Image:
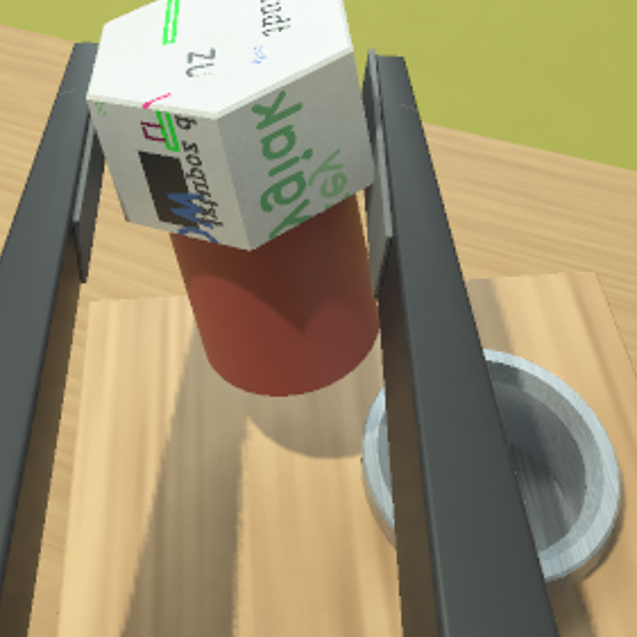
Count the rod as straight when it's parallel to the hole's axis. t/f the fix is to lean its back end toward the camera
true
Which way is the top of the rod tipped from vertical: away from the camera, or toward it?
away
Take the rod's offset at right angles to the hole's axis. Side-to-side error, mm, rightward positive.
-28.7 mm
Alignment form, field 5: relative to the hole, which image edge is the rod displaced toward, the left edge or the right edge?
Left edge
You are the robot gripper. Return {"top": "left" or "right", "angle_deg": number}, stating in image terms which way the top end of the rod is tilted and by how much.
{"top": "left", "angle_deg": 10}
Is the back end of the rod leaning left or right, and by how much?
Left, 10°
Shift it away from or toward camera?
Toward
